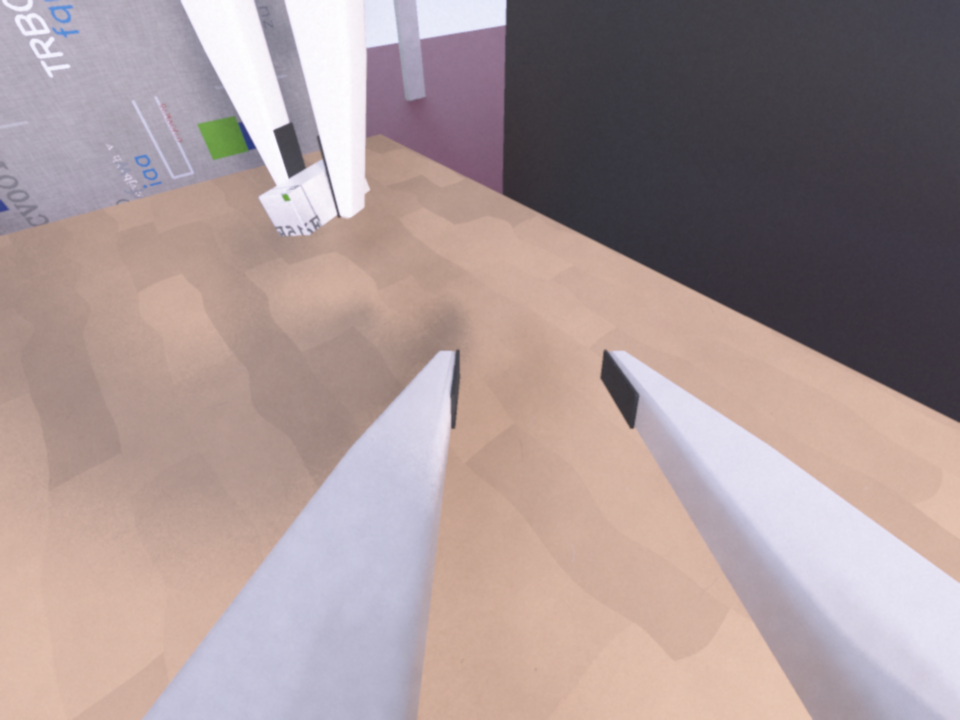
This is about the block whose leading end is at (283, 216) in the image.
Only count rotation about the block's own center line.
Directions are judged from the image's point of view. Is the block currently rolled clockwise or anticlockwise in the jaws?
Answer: Anticlockwise

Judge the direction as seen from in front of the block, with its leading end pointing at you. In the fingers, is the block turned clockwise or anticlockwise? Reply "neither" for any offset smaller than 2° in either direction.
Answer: Anticlockwise

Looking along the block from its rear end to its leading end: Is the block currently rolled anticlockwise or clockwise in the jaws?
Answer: Clockwise

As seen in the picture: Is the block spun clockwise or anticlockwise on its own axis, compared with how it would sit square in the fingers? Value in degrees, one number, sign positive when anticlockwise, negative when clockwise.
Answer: 14
